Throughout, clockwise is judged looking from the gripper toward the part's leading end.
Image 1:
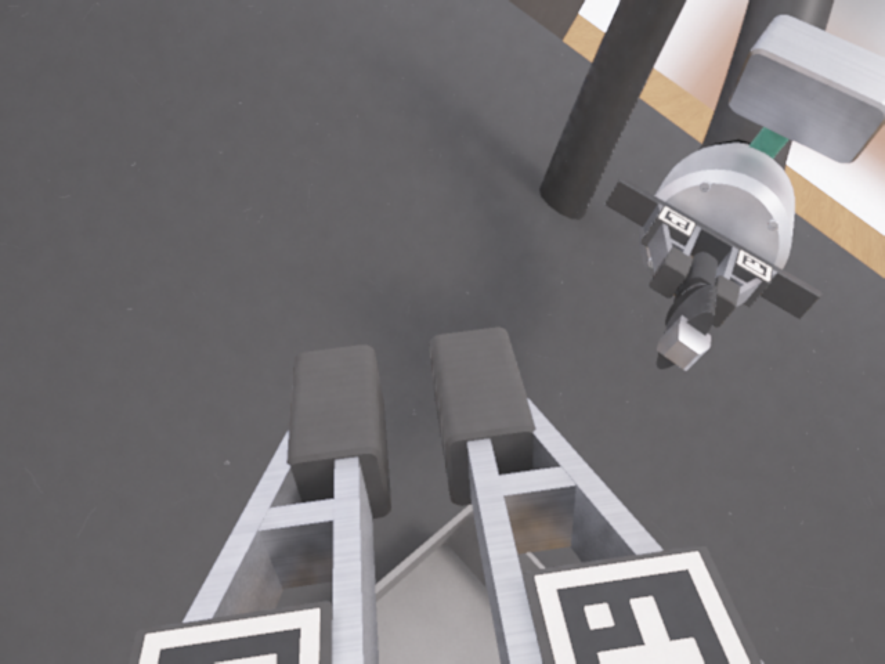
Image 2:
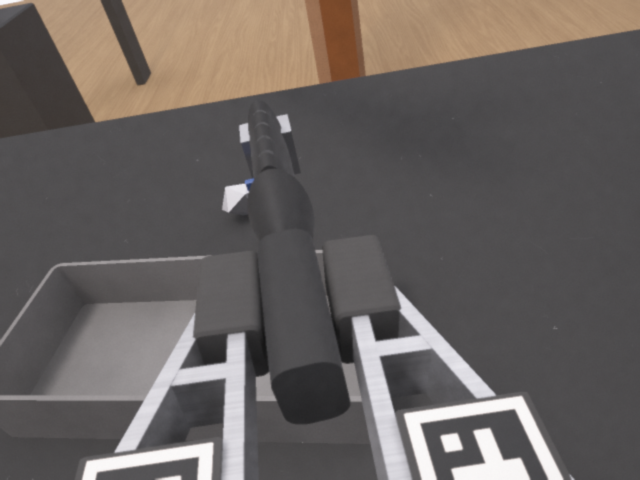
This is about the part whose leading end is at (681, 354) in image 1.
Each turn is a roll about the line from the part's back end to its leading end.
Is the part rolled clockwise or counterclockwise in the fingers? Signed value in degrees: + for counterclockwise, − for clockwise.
6
